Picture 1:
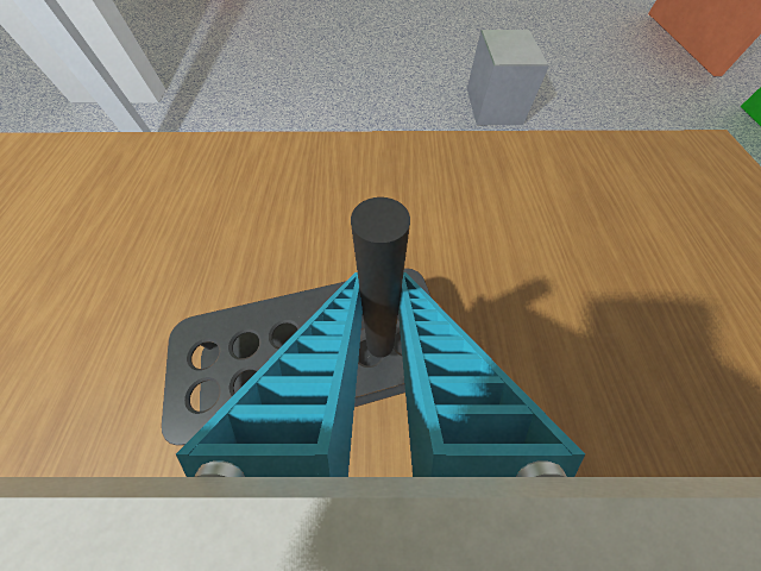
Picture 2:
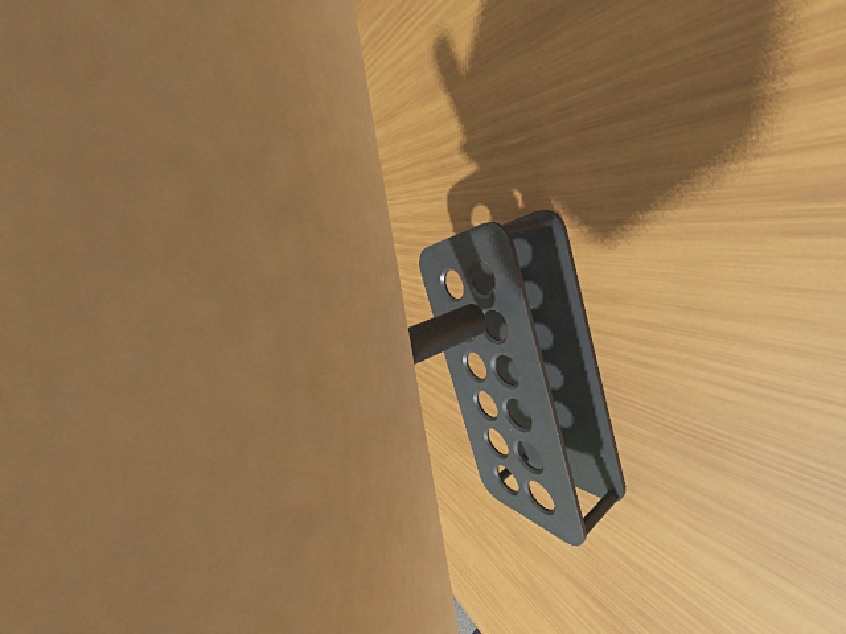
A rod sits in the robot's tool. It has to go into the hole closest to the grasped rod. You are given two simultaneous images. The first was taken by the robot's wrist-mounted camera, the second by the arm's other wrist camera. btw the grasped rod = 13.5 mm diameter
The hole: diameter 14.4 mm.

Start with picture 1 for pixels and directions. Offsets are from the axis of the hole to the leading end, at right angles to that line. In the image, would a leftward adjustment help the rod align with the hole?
Yes
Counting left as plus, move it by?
6 mm
